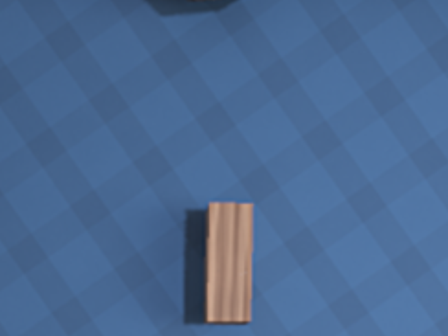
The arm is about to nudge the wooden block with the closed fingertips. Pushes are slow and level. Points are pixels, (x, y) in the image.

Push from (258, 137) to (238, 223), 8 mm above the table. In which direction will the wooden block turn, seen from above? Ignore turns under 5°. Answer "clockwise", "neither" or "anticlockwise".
neither
